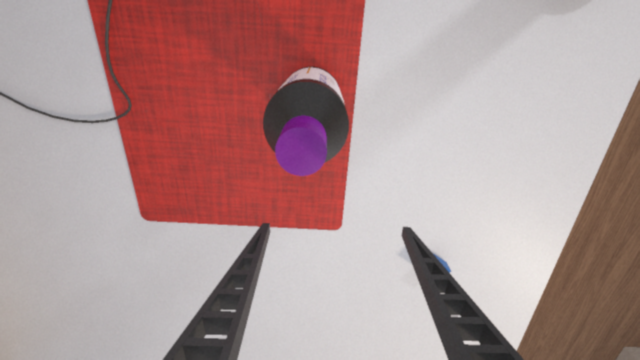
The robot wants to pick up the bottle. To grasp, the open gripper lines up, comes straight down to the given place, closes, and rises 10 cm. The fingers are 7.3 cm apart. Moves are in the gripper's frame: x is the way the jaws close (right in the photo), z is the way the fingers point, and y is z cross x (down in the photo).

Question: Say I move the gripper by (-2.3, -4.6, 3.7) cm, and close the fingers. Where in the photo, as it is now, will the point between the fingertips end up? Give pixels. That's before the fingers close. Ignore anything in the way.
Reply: (298, 129)

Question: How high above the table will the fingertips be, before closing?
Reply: 15.0 cm

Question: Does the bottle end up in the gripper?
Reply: Yes.
